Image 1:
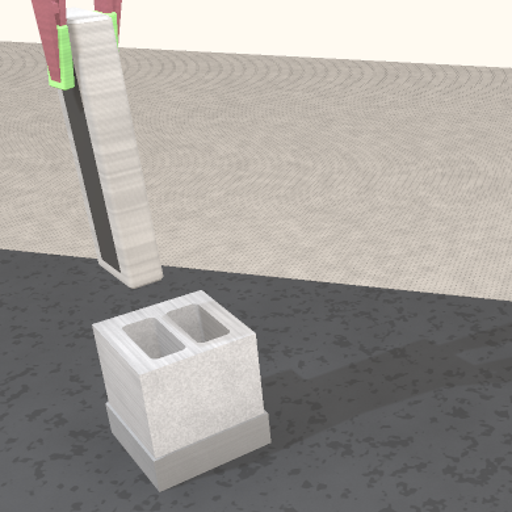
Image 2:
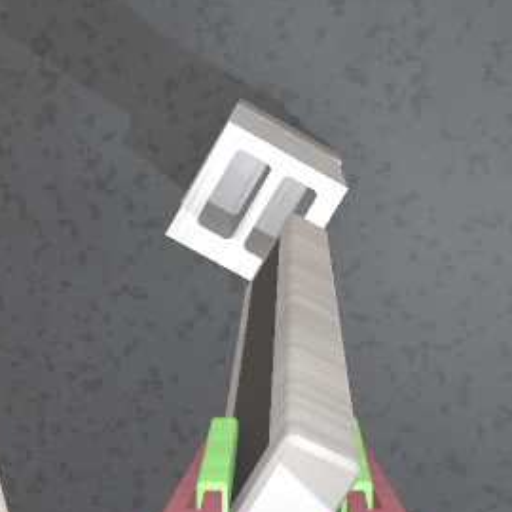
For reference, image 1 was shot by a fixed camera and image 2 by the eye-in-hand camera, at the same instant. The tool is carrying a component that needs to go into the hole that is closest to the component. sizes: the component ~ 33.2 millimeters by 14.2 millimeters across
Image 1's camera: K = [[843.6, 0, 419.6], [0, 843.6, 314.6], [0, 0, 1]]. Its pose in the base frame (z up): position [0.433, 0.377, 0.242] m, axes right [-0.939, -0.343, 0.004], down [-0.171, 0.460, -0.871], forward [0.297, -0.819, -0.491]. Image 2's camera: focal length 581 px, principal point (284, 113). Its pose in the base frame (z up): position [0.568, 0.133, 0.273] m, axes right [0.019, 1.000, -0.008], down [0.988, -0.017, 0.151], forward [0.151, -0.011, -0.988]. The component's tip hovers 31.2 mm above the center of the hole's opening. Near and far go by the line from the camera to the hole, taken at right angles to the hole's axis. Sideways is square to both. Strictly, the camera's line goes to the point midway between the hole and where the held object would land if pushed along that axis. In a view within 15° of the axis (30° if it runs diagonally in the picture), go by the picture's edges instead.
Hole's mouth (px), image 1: (153, 337)
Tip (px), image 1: (131, 272)
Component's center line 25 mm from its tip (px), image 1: (118, 214)
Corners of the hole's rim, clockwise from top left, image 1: (119, 327), (153, 316), (188, 348), (152, 360)
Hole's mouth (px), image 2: (279, 220)
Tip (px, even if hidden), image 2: (285, 261)
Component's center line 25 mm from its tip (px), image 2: (284, 299)
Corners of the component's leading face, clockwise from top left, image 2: (291, 214), (324, 230), (279, 306), (247, 291)
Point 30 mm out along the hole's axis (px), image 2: (278, 250)
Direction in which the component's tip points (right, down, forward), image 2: [0.01, -0.20, 0.98]
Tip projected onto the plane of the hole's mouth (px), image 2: (286, 228)
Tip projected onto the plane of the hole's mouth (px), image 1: (143, 338)
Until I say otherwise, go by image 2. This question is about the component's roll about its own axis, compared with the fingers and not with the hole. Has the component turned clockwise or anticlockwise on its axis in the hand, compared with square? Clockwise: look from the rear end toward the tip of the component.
Clockwise
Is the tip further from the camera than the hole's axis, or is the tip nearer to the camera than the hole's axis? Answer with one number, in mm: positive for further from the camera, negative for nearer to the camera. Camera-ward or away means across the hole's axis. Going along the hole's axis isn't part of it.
3.2
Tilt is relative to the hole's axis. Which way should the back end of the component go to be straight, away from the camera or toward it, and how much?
Toward the camera, 3 degrees.
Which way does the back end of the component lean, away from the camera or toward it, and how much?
Away from the camera, 3 degrees.
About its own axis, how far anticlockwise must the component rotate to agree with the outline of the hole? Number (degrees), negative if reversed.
-2
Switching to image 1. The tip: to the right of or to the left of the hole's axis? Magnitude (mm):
4.1 mm left
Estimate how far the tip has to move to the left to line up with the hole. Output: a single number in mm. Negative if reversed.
-4.1
